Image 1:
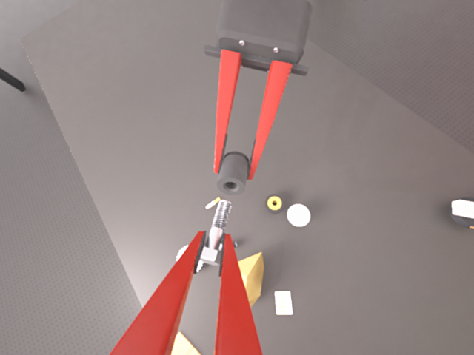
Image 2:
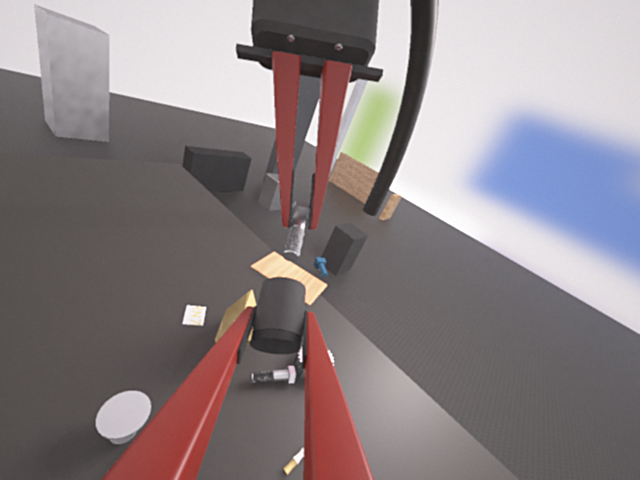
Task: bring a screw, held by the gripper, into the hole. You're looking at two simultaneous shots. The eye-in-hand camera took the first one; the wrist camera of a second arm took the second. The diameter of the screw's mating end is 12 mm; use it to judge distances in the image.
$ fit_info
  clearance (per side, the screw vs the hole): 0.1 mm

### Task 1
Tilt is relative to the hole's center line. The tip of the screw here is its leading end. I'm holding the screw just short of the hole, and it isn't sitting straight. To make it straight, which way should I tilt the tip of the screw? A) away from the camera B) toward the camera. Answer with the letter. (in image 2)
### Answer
A
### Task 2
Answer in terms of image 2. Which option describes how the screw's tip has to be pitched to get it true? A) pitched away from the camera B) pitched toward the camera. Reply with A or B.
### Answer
A
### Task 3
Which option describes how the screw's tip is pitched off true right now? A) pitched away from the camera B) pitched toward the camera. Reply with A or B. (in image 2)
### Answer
B
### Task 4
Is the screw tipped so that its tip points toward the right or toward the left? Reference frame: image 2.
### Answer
Its tip points toward the left.
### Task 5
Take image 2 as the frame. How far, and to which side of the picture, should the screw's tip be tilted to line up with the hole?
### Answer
5.0° to the right
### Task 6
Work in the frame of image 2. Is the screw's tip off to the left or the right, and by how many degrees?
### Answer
The left, 5.0°
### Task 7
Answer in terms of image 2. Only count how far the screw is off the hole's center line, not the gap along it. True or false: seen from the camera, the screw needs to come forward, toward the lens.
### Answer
False
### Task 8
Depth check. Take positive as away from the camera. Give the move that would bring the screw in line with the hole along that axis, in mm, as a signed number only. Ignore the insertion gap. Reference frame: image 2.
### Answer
+4
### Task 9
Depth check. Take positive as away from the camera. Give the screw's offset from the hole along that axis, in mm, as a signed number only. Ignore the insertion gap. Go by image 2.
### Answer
-4
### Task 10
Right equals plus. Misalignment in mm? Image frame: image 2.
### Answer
1 mm
